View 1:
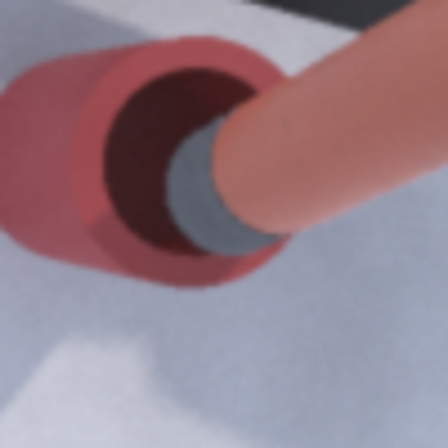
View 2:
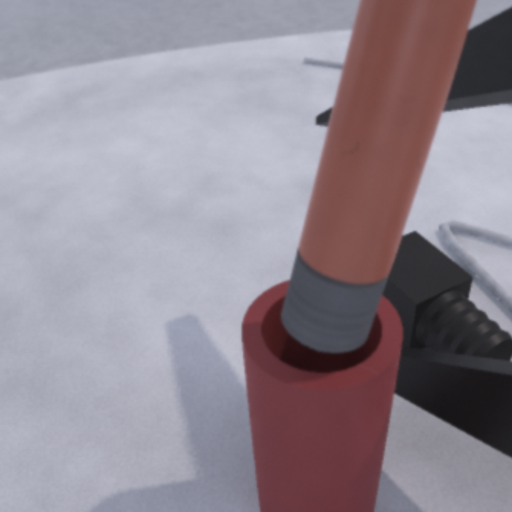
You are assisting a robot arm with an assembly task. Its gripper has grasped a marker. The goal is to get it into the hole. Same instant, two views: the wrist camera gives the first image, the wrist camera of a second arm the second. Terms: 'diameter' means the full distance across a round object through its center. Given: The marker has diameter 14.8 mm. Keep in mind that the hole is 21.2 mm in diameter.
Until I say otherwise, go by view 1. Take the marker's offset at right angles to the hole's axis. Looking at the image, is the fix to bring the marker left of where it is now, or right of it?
The fix is to bring it left.
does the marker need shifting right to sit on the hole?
no
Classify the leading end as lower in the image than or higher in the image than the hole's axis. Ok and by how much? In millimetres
lower, 3 mm
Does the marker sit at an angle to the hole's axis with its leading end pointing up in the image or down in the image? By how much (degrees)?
down, 12°
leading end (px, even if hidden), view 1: [227, 191]
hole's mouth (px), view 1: [196, 161]
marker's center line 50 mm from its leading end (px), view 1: [426, 87]
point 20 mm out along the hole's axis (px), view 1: [245, 162]
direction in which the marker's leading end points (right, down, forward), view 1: [-0.52, 0.29, 0.80]
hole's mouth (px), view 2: [322, 327]
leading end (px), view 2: [323, 327]
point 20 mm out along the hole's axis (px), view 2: [324, 235]
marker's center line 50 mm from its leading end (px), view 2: [409, 31]
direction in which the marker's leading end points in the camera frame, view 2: [-0.22, 0.85, 0.48]
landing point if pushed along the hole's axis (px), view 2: [323, 344]
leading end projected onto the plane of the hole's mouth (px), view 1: [217, 190]
